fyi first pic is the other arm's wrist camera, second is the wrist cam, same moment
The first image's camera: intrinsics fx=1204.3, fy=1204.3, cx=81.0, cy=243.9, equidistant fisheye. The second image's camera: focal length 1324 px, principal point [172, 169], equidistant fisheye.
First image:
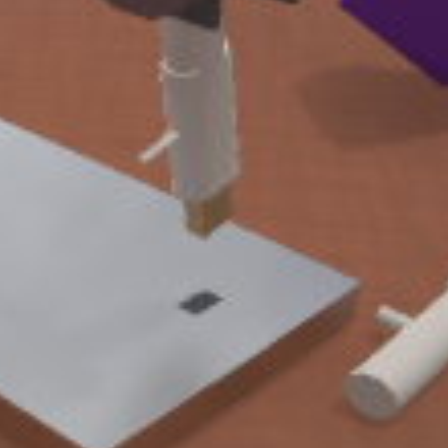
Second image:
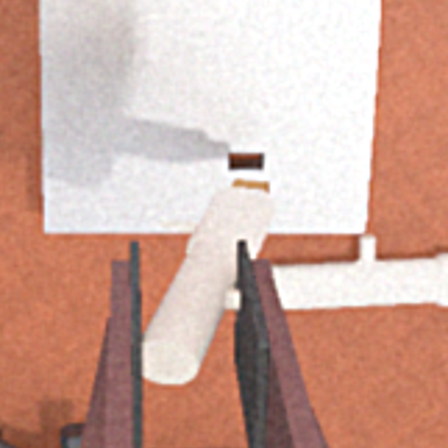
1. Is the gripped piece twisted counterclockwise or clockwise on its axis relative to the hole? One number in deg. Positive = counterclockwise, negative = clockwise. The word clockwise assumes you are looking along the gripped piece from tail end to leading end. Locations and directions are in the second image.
0.0

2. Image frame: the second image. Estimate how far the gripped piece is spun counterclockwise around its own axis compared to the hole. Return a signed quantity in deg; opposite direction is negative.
0.0

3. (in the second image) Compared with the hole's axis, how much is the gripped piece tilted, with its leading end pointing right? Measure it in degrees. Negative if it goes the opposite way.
+15.4
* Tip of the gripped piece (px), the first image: [209, 223]
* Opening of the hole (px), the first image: [200, 301]
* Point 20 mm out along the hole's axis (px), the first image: [215, 161]
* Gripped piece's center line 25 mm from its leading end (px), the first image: [195, 54]
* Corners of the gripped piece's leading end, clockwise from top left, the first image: [186, 231], [214, 207], [232, 215], [204, 240]
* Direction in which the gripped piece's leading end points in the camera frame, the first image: [0.13, 0.74, 0.66]
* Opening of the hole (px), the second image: [246, 162]
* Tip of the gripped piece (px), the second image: [252, 188]
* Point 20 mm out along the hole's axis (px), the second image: [258, 208]
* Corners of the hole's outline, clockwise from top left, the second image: [228, 152], [264, 152], [263, 171], [227, 171]
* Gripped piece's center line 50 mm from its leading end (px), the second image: [175, 341]
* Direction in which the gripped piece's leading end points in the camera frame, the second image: [0.24, -0.35, 0.91]
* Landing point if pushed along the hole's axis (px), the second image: [246, 162]
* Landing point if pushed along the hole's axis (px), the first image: [201, 301]
